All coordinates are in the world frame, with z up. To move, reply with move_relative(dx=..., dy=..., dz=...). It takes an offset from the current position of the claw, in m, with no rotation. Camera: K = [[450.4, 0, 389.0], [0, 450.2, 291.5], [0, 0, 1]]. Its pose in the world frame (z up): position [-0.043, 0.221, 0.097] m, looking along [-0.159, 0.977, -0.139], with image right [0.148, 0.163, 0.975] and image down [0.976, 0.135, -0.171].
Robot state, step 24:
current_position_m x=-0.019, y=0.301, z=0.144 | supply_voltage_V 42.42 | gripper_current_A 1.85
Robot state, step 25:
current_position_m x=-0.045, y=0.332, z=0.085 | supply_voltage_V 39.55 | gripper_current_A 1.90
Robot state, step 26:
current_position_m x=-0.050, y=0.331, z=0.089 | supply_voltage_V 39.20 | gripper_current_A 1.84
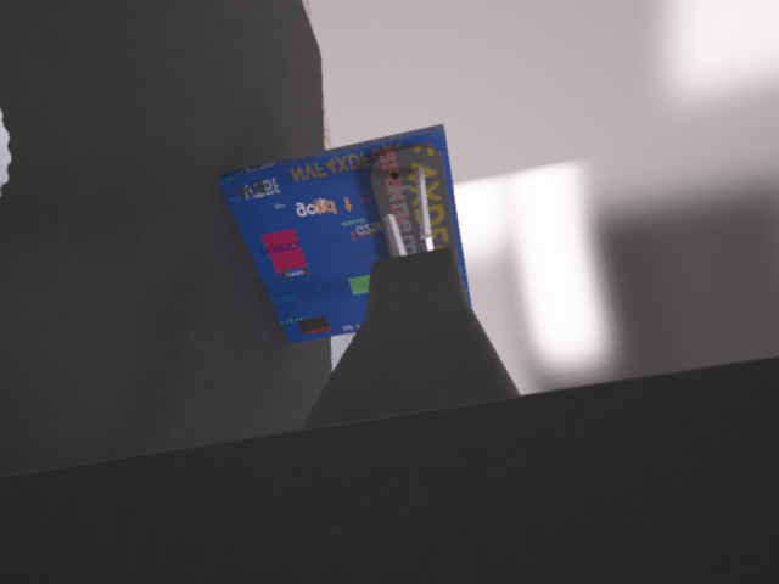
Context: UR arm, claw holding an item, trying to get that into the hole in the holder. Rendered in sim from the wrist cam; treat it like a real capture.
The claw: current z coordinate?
0.089
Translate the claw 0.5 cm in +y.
move_relative(dx=0.000, dy=0.005, dz=0.000)
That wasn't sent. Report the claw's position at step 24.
x=-0.019, y=0.301, z=0.144
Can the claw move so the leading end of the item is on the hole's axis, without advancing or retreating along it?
move_relative(dx=0.006, dy=0.005, dz=-0.001)
